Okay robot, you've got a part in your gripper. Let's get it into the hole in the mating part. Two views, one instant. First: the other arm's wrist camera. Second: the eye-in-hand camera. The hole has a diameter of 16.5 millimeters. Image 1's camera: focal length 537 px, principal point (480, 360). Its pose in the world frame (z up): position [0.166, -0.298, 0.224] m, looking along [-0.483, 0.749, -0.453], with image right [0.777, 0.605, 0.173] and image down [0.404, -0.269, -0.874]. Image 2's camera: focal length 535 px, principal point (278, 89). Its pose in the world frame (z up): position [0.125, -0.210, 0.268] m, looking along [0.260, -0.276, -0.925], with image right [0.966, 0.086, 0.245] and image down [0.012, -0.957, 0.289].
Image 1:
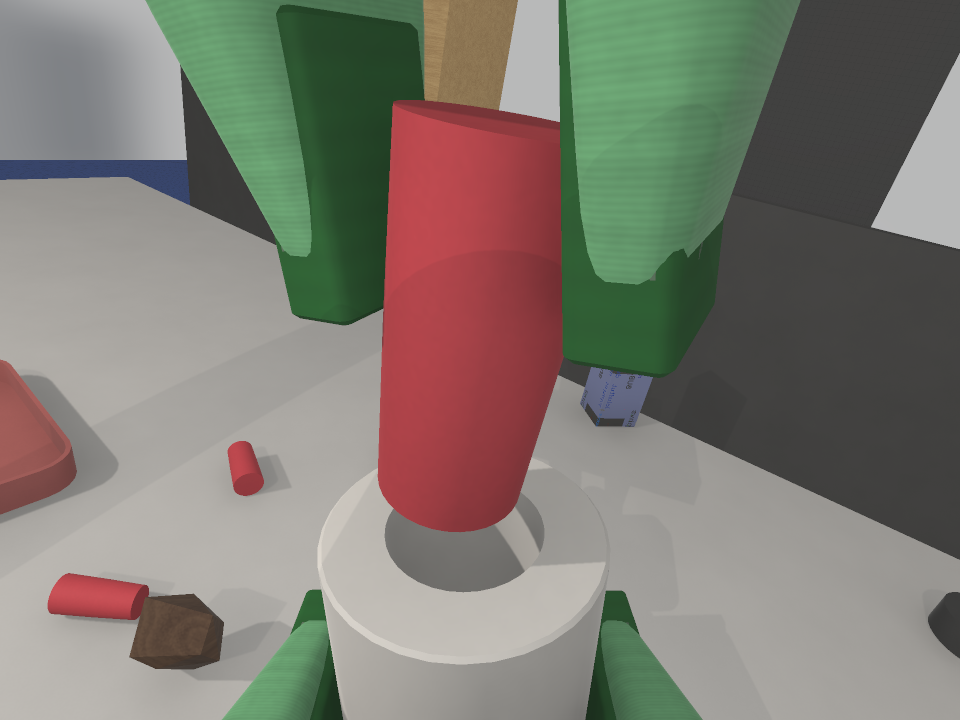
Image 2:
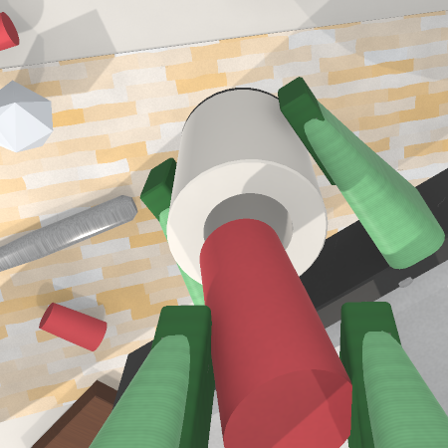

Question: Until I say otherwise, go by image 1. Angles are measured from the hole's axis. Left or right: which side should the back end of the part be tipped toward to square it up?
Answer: Left
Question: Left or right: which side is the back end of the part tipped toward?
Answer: Right
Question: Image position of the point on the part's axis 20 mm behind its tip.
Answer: (481, 292)
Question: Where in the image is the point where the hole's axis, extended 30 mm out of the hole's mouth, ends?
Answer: (464, 238)
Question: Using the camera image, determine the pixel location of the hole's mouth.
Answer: (464, 526)
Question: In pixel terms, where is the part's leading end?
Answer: (450, 476)
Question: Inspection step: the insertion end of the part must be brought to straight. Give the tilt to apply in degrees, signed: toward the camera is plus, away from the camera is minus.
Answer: 4°
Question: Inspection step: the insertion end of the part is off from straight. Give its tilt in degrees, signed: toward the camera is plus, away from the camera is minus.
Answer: -4°
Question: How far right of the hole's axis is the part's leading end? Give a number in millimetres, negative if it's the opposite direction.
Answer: -1.5
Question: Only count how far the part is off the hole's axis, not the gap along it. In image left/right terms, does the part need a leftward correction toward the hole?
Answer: No
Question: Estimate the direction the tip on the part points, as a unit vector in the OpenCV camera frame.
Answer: [-0.16, 0.86, 0.49]
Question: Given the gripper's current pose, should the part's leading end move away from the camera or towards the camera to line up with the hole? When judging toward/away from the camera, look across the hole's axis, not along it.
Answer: towards
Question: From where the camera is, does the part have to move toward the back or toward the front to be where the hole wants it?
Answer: front
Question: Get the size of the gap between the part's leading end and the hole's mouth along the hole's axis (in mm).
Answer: 5.9
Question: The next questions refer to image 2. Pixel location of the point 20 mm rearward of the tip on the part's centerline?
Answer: (267, 341)
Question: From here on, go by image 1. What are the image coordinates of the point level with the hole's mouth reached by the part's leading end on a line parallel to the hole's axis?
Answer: (450, 522)
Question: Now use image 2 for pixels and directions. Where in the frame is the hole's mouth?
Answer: (248, 231)
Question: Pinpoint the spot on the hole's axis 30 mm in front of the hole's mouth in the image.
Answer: (258, 370)
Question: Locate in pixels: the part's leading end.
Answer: (240, 254)
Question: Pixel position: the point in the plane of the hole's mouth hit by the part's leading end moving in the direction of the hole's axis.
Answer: (239, 233)
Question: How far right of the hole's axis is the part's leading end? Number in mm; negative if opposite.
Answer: -1.6
